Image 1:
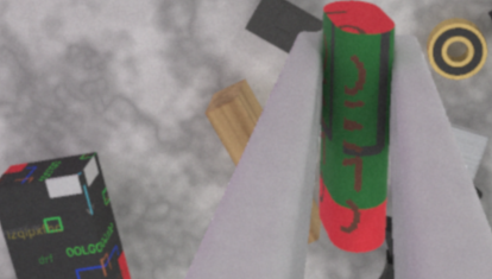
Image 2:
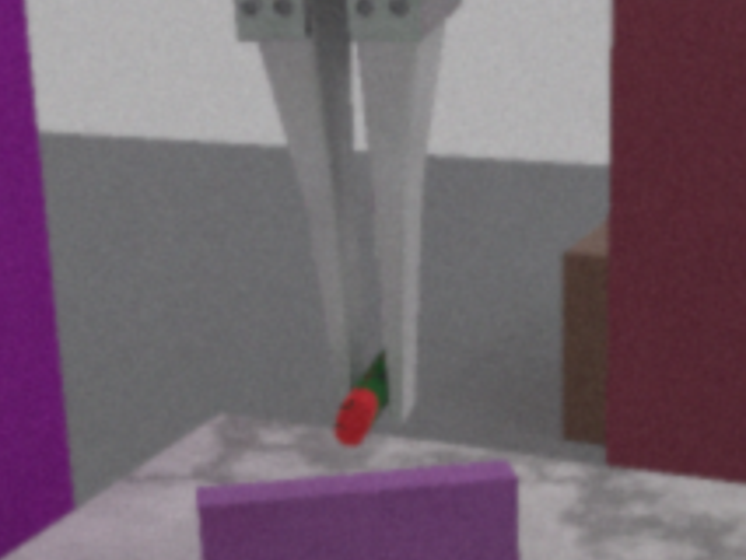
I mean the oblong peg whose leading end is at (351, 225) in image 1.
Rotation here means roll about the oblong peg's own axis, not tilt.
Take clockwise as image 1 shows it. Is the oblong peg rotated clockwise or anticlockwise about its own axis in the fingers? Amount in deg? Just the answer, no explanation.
18.0 deg anticlockwise

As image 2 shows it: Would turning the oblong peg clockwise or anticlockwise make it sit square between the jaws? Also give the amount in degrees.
18.0 deg anticlockwise
